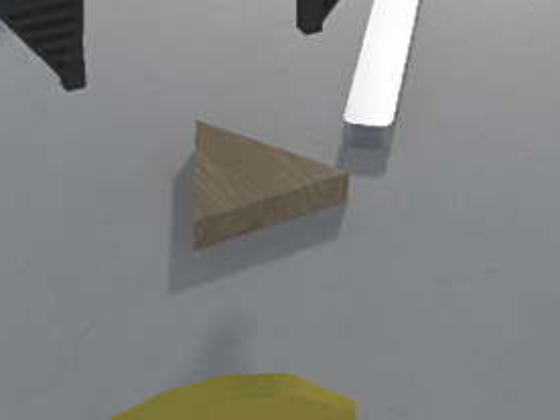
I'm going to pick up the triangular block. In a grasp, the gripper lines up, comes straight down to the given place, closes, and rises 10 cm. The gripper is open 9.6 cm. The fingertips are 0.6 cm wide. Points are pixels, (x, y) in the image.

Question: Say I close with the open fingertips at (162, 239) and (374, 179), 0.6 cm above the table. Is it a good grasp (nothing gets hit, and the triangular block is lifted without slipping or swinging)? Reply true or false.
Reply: true
